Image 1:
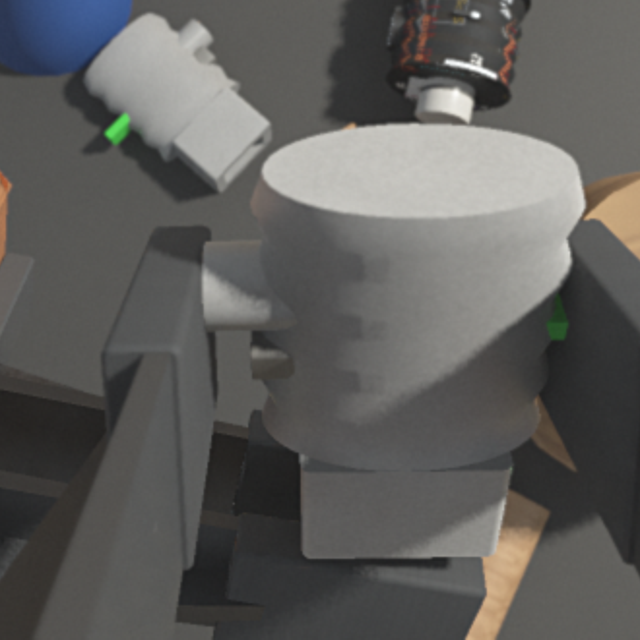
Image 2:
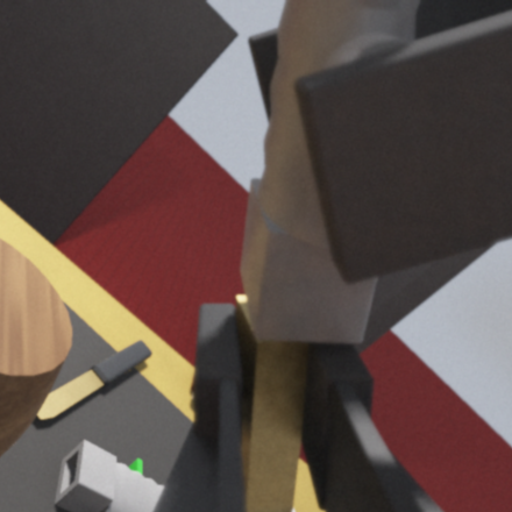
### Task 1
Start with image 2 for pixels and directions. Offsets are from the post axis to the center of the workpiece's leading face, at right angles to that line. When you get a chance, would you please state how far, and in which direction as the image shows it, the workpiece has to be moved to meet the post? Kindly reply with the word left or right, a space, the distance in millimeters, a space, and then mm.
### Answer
left 4.2 mm
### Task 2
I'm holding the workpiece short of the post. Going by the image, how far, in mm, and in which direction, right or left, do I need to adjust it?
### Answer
4.2 mm, left
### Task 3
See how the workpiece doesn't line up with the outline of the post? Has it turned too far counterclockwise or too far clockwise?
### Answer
clockwise
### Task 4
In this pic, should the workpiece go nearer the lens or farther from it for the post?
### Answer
Farther
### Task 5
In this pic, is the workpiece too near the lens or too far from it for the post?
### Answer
Too near
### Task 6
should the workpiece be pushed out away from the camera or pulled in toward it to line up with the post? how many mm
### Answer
pushed out away from the camera, 1.9 mm
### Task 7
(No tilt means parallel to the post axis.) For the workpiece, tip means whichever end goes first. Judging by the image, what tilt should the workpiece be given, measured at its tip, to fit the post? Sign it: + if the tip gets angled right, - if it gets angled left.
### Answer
3.5°
